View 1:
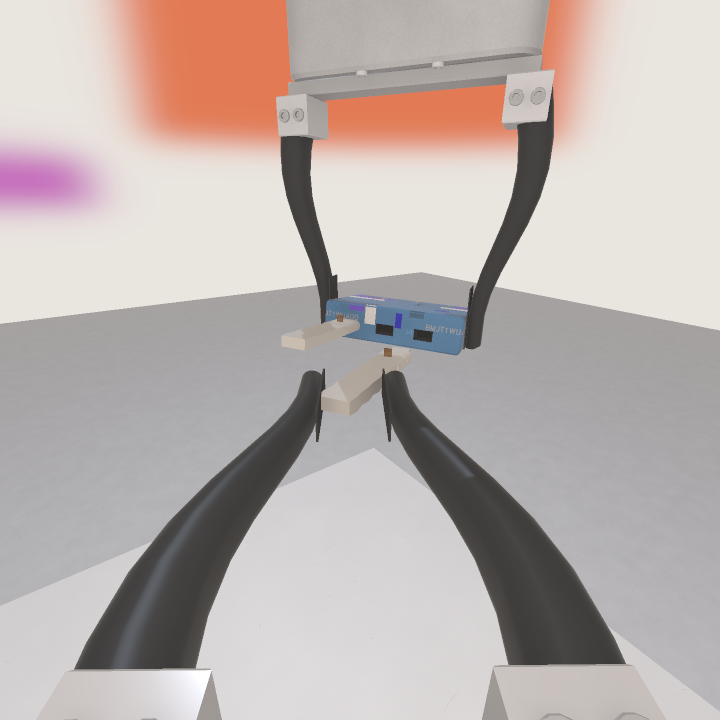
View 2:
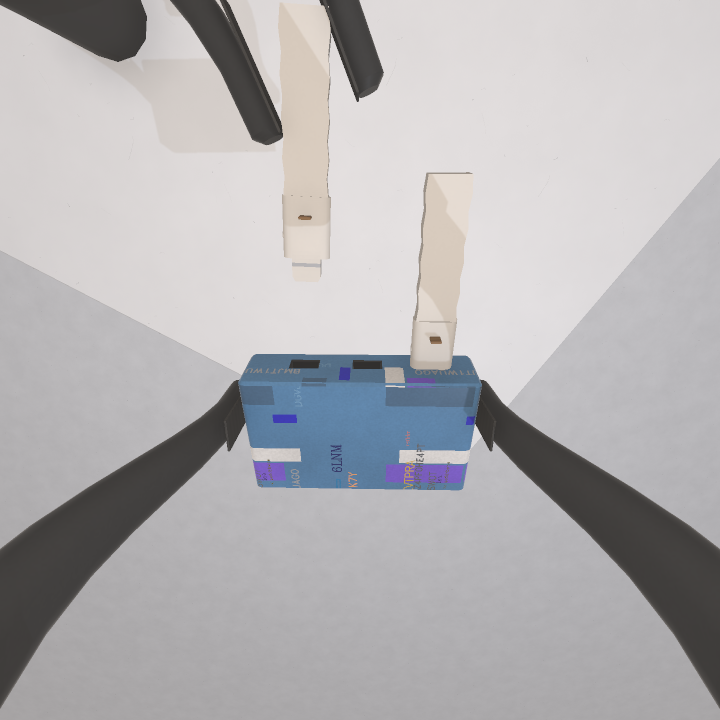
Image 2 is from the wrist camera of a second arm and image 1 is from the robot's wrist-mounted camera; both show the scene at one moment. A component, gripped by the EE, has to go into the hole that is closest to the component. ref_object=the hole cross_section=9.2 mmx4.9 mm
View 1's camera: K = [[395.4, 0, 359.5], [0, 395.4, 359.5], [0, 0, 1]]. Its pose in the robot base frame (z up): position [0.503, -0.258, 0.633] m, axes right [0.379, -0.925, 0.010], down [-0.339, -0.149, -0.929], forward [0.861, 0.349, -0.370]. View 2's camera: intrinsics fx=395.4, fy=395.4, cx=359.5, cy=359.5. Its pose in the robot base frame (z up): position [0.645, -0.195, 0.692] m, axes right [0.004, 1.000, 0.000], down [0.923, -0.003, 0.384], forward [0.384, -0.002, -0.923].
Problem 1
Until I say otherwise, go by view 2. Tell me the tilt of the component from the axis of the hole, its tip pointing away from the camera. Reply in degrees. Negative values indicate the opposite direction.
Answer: -4
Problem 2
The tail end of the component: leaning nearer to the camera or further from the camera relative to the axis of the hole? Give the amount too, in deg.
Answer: further, 4°
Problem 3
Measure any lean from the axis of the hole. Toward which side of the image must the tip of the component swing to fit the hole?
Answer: Right
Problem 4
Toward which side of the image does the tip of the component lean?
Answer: Left
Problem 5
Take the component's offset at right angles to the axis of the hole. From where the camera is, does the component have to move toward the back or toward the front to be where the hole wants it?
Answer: front
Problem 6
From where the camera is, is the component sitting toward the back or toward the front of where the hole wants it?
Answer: back
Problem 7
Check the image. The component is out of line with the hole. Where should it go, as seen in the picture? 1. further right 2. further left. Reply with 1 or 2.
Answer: 2
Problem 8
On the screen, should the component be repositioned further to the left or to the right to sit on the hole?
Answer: It should be repositioned further to the left.
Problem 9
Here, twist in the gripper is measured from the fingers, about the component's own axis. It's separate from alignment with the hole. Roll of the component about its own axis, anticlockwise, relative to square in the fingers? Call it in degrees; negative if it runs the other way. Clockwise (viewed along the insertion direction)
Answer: 0
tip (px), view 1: [402, 351]
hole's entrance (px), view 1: [422, 335]
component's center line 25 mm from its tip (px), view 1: [382, 367]
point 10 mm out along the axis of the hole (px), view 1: [418, 338]
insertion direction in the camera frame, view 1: [0.37, -0.22, 0.90]
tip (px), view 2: [307, 280]
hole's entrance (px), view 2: [304, 364]
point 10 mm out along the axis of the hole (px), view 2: [302, 337]
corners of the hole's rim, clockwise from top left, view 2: [292, 360], [319, 360], [317, 367], [290, 367]
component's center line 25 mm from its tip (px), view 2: [306, 193]
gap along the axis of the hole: 28.3 mm
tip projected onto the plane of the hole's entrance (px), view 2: [312, 359]
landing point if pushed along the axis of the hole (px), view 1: [417, 341]
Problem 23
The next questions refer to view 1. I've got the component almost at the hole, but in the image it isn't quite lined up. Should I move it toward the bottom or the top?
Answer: top
